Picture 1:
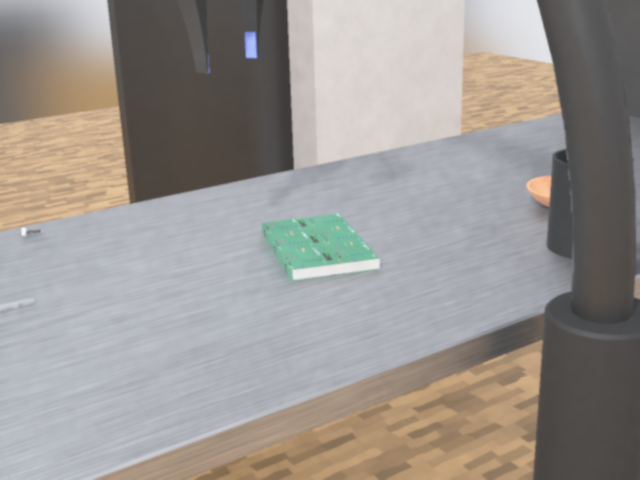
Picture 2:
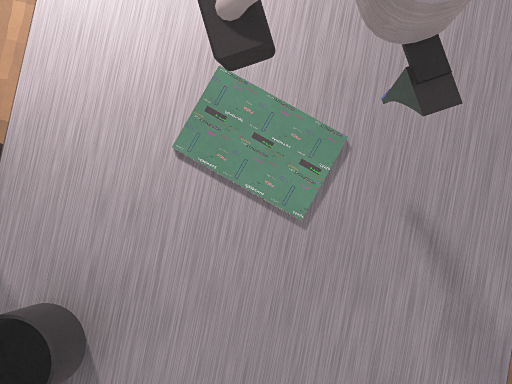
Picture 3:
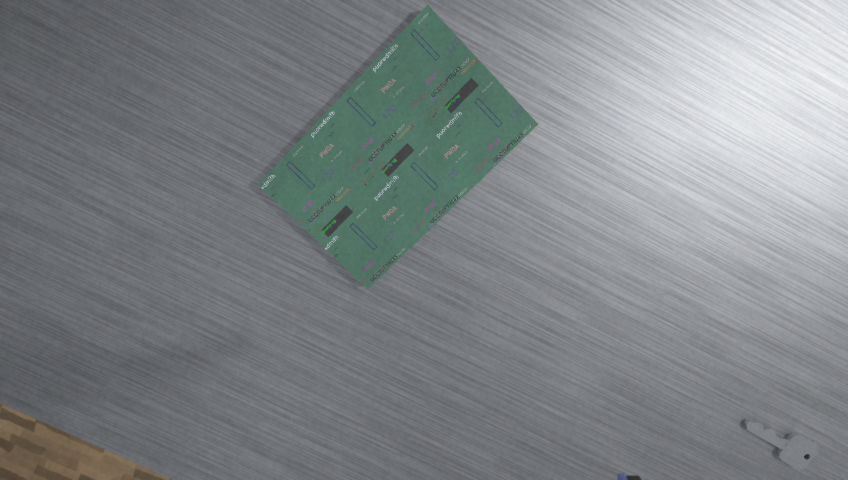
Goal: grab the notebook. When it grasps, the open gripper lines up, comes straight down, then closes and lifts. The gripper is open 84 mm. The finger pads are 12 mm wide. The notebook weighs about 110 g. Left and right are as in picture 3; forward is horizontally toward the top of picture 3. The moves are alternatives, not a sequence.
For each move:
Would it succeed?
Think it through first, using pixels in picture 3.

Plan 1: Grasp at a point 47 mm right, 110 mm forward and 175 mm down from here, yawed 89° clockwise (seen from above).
Open fingertips: (521, 18) and (524, 176)
Their height above the table: 14 mm
Way in: clear.
Between the pads: nothing. They close 2 mm short of it.
Answer: No.

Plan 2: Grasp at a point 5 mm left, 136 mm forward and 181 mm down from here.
Open fingertips: (352, 54) and (504, 47)
Their height above the table: 8 mm
Way in: clear.
The fingers overlap it by 4 mm from their tips.
They meet a corner or a slope.
That's too steep for friction to hold.
Answer: No.
